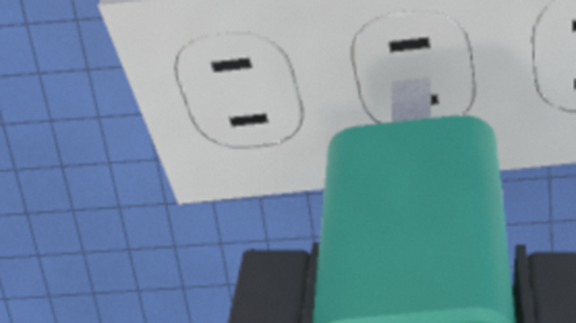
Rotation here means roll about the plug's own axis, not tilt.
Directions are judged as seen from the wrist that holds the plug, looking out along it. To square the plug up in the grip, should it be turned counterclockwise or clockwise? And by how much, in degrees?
clockwise, 7.9°

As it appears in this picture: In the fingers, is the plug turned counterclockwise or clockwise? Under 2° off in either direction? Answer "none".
counterclockwise

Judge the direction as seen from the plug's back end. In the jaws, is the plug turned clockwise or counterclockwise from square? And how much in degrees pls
counterclockwise, 7.9°

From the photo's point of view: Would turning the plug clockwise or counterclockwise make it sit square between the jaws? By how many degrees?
clockwise, 7.9°
